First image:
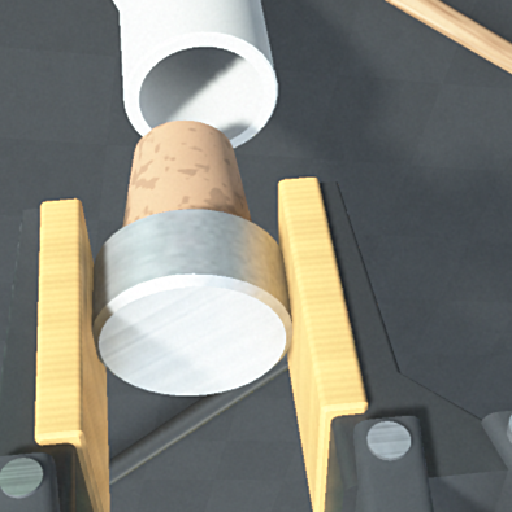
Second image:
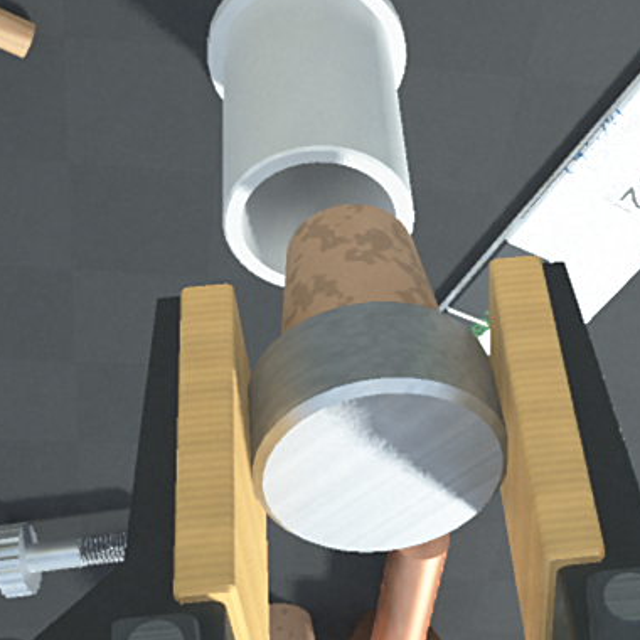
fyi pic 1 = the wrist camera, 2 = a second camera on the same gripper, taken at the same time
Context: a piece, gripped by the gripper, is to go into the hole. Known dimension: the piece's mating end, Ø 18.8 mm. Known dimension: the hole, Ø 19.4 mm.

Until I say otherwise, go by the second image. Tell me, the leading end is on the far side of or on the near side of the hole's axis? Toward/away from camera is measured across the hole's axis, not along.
near side
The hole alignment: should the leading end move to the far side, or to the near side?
far side
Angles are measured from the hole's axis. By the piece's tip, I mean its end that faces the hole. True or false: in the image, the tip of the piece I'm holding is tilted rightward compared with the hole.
False
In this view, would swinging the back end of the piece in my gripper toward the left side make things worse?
No
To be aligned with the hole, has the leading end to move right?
no
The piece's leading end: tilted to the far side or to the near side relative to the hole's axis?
far side
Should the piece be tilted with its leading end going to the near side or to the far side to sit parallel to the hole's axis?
near side
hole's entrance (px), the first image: (201, 98)
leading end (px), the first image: (184, 157)
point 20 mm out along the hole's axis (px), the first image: (212, 188)
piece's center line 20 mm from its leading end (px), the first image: (188, 259)
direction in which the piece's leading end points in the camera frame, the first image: [-0.06, -0.80, 0.60]
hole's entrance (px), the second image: (319, 224)
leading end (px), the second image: (350, 255)
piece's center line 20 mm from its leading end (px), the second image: (368, 374)
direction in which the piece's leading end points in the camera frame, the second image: [-0.13, -0.74, 0.66]
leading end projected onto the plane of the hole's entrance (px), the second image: (345, 202)
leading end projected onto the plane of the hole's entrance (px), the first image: (180, 117)
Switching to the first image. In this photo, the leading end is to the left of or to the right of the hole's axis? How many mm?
left, 4 mm
